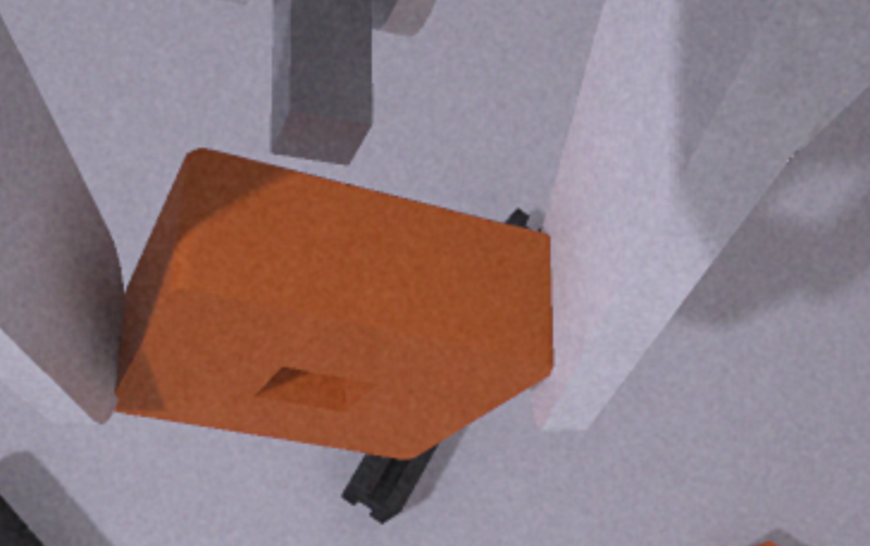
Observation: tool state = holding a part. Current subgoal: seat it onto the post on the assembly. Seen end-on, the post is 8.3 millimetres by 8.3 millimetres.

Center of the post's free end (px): [320, 139]
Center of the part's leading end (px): [324, 270]
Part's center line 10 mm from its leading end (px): [316, 370]
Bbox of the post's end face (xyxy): [270, 110, 372, 166]
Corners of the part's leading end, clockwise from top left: [190, 141], [564, 236], [414, 357], [120, 299]
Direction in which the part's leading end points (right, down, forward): [0.05, -0.95, 0.31]
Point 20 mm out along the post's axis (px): [319, 326]
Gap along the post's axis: 15.1 mm
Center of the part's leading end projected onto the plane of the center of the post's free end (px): [324, 128]
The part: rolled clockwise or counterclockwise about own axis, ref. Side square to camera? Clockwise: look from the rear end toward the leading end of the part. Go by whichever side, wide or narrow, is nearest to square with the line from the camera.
Clockwise
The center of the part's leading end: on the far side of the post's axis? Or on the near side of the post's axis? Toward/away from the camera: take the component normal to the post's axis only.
Near side
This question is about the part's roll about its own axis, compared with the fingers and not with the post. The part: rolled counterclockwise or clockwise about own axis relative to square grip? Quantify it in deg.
22.0° clockwise
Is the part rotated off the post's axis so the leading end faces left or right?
Right
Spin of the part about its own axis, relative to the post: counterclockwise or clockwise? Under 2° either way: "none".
Clockwise
